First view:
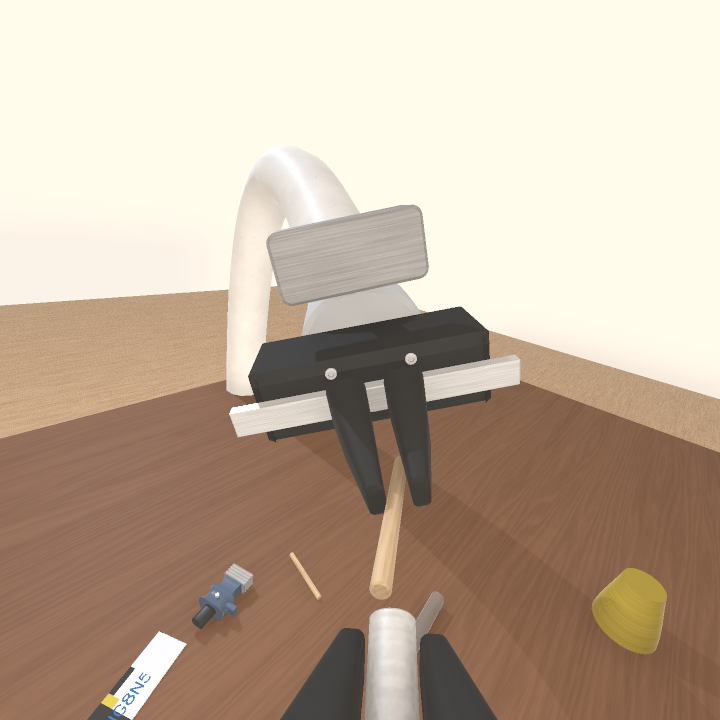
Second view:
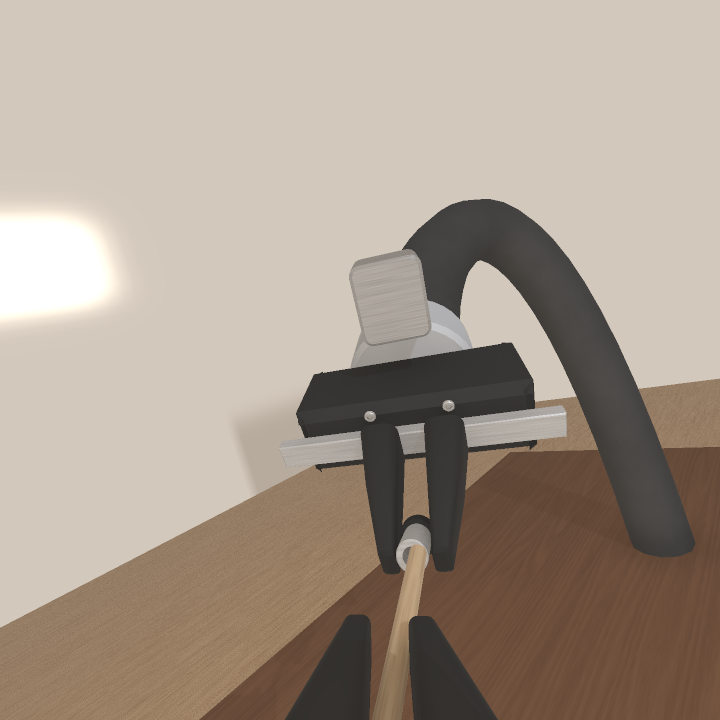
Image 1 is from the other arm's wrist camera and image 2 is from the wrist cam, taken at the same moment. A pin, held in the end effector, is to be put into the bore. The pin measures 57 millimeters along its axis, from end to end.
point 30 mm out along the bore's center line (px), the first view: [393, 494]
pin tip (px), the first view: [380, 592]
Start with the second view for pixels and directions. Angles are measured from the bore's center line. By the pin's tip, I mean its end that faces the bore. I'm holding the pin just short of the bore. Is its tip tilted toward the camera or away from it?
Toward the camera.
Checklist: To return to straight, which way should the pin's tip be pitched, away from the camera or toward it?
The tip should be pitched 20.5° away from the camera.
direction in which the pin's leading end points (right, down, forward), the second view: [0.27, -0.19, 0.94]
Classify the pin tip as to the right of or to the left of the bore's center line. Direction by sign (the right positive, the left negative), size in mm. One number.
+1
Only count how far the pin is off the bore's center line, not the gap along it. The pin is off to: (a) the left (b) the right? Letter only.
b
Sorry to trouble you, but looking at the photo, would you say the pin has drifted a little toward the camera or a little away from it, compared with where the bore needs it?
toward
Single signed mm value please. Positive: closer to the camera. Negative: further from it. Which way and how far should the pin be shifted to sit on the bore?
-3
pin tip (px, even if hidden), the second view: [418, 550]
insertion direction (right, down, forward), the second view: [0.23, 0.17, 0.96]
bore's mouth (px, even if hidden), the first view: [392, 617]
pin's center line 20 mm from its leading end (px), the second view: [407, 609]
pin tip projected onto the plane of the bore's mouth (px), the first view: [379, 611]
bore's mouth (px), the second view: [411, 556]
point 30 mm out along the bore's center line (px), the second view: [397, 604]
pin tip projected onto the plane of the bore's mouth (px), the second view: [419, 546]
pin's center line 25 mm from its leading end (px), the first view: [392, 517]
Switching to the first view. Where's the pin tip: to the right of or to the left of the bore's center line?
left
